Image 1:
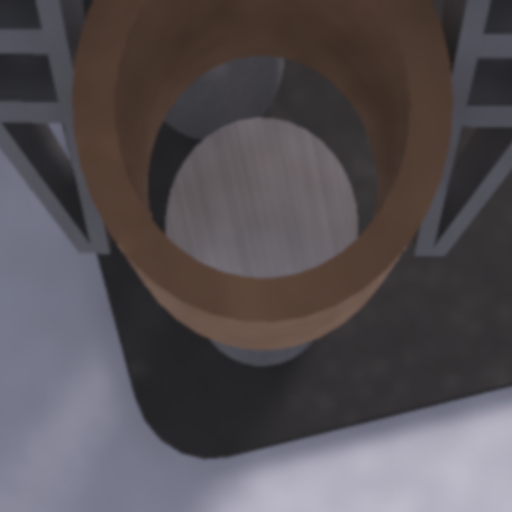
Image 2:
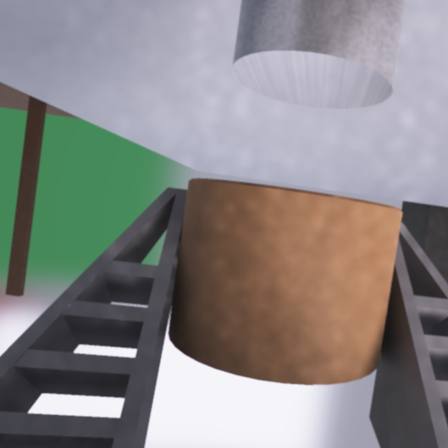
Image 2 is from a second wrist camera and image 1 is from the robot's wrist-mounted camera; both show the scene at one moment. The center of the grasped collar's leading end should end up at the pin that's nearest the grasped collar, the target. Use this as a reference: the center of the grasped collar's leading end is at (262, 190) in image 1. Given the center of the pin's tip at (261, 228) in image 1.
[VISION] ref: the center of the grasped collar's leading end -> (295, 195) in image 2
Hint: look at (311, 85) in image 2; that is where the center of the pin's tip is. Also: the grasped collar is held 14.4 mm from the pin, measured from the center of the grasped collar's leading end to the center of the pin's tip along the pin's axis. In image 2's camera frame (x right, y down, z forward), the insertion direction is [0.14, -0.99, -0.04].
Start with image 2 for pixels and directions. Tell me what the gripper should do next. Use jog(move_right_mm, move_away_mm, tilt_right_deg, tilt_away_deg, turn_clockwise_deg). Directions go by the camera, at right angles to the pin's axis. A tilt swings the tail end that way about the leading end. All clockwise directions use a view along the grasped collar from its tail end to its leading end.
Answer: jog(0.0, 0.0, 0, 0, 0)
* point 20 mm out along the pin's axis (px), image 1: (262, 172)
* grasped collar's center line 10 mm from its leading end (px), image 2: (284, 270)
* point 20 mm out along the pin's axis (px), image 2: (289, 237)
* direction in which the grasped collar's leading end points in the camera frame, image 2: [0.14, -0.99, -0.04]
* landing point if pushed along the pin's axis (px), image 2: (311, 85)
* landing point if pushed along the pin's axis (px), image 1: (262, 228)
